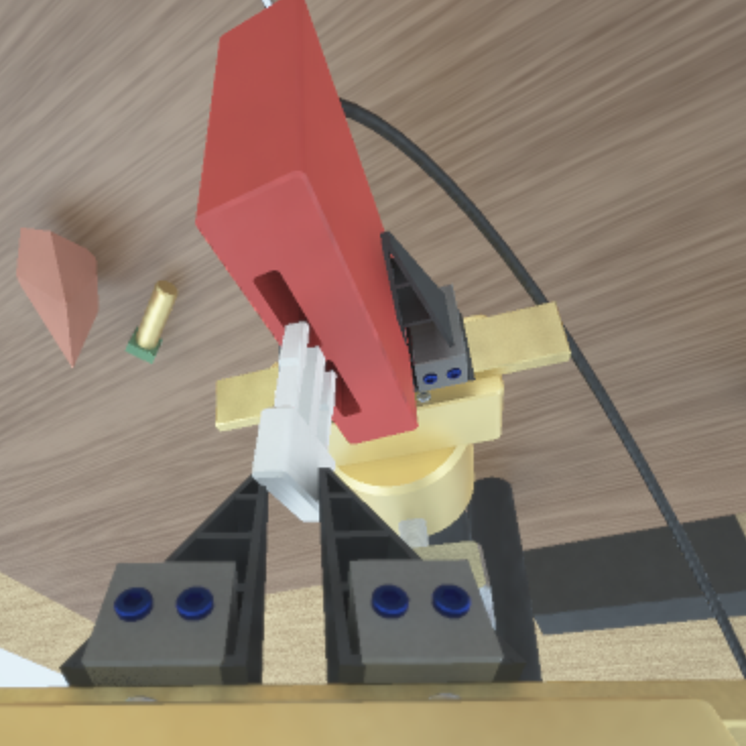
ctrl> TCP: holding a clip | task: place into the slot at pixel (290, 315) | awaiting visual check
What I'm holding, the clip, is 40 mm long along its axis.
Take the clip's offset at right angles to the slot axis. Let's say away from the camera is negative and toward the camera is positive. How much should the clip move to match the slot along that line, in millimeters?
+10.0 mm
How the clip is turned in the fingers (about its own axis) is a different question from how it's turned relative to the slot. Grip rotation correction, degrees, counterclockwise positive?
-23°
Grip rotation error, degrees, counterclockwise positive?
+23°
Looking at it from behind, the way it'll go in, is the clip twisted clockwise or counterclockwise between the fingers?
counterclockwise
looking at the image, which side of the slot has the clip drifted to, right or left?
right
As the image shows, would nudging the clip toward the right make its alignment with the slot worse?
Yes
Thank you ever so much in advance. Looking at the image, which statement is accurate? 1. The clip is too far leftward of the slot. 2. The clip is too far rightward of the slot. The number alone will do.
2
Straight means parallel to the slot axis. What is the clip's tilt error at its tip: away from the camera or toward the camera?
The tip is off by 5° toward the camera.
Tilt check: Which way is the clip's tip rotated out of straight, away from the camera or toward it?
The tip is rotated 5° toward the camera.
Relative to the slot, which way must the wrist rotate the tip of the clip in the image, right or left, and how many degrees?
Left, 7 degrees
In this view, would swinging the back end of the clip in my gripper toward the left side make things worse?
Yes
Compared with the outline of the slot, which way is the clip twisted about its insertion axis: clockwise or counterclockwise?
It's twisted clockwise.
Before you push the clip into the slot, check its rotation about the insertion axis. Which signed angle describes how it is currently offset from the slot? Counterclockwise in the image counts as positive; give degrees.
-2°
